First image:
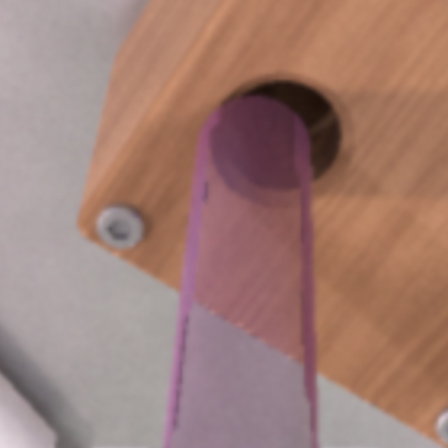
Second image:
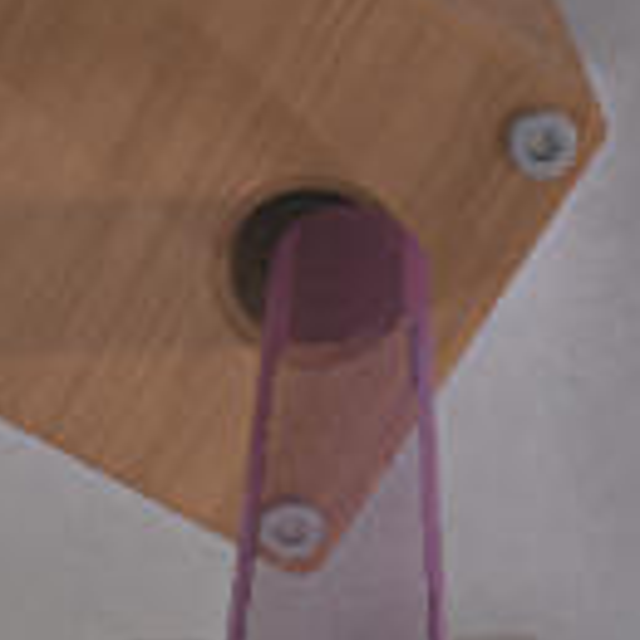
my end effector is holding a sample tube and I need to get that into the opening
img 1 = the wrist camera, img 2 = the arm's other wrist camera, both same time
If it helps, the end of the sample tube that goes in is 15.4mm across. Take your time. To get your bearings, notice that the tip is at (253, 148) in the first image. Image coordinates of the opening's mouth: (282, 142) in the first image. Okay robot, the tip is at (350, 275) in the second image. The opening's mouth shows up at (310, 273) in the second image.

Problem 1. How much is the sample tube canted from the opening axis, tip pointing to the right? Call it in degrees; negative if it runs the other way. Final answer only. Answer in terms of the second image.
0

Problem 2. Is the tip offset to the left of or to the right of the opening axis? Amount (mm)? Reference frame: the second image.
3.8 mm right

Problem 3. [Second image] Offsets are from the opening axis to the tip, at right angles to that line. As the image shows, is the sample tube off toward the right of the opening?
Yes

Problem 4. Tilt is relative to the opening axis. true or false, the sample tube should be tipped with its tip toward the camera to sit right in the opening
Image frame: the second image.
false

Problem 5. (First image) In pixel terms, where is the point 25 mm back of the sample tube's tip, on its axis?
(250, 227)

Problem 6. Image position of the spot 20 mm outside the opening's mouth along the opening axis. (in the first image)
(280, 211)

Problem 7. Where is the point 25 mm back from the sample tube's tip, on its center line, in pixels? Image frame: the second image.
(346, 378)

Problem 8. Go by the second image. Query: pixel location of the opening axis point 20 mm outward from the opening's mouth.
(305, 340)

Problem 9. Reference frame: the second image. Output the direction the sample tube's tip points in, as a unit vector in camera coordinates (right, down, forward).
[-0.04, -0.49, 0.87]

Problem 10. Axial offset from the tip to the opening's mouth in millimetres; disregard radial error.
1.7 mm

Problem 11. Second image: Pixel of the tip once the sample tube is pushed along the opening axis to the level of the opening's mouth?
(350, 270)

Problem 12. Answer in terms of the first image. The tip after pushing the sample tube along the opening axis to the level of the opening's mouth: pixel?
(254, 143)
